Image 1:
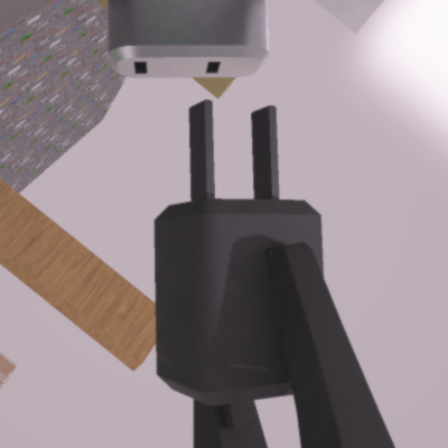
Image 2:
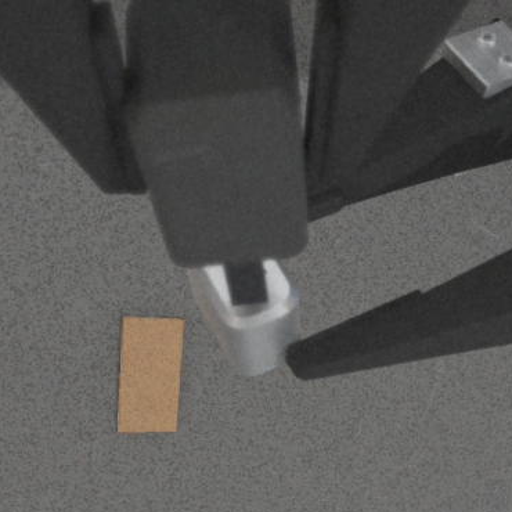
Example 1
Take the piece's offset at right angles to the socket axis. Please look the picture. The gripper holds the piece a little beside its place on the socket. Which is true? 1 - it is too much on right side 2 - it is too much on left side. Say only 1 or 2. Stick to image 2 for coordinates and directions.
1

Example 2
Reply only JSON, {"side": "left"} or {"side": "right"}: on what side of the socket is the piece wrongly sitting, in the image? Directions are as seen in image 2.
{"side": "right"}

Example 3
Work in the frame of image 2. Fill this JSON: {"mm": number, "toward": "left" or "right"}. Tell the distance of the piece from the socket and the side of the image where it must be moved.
{"mm": 2.2, "toward": "left"}

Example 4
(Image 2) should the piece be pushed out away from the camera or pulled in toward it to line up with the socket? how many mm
pushed out away from the camera, 9.5 mm

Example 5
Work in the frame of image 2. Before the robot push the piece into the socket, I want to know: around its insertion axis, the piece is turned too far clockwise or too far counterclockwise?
Too far clockwise
